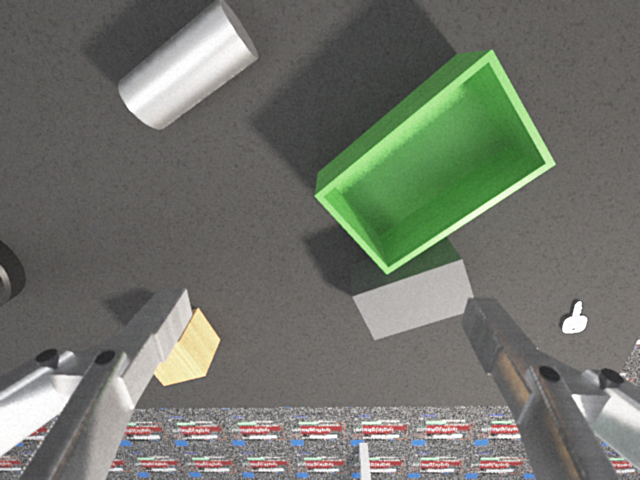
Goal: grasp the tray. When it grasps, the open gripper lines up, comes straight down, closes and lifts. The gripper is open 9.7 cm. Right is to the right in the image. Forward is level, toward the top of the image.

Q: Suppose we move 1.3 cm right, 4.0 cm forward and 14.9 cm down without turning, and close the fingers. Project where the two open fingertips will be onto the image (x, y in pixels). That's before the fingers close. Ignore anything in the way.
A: (279, 123) and (418, 125)

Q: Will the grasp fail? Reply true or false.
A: false

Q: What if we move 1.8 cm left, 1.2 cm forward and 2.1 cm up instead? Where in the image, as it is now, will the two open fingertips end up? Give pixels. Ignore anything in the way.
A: (91, 312) and (434, 324)

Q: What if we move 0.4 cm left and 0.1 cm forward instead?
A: (177, 299) and (452, 308)

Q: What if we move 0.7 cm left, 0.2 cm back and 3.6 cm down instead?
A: (204, 255) and (417, 261)

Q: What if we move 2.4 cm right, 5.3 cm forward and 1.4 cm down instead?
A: (250, 143) and (561, 149)
